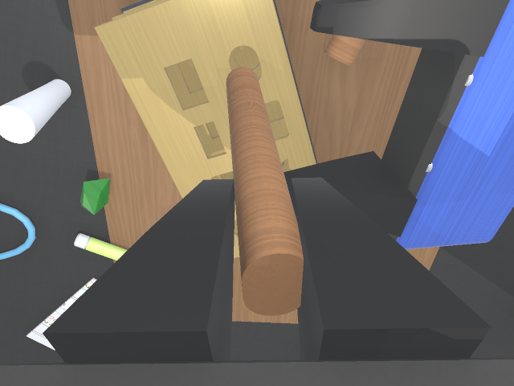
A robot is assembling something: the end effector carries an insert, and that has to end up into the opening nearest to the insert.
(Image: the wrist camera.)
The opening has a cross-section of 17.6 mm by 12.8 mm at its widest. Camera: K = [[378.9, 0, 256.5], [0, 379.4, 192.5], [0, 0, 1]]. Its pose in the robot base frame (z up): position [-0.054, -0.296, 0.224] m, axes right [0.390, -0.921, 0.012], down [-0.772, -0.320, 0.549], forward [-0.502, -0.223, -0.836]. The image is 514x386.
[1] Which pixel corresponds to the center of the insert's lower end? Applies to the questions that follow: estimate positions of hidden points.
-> [242, 89]
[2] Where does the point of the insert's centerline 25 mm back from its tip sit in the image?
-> [247, 118]
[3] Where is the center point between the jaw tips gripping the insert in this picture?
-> [262, 185]
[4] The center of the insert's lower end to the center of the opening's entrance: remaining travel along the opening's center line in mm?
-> Can't tell exactly when looking along the axis: about 14 to 32 mm. A look from the side would help.
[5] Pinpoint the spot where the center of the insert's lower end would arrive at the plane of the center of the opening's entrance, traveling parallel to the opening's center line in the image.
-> [243, 69]
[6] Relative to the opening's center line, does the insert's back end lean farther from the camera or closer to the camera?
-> farther
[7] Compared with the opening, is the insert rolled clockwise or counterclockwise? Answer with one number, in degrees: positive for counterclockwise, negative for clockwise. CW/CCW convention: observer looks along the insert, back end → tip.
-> -16
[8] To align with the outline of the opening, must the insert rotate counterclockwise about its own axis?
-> yes
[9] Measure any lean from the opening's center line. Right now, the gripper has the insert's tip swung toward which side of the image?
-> Left
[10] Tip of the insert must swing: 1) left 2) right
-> 2
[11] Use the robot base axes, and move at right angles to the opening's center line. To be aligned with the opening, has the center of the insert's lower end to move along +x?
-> yes
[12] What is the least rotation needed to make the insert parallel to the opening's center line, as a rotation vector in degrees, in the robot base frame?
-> [-6, 1, 0]
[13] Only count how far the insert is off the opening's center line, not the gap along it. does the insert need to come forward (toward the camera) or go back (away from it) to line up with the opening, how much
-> forward, 2 mm
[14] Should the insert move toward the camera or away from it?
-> toward
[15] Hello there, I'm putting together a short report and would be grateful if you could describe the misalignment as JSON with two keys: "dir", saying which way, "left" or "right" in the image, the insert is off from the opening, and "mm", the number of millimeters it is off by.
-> {"dir": "left", "mm": 1}
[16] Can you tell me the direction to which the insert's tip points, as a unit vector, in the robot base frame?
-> [0.02, 0.10, -1.00]
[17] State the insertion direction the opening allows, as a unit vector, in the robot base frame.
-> [0.00, 0.00, -1.00]
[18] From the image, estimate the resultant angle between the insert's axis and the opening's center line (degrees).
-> 6
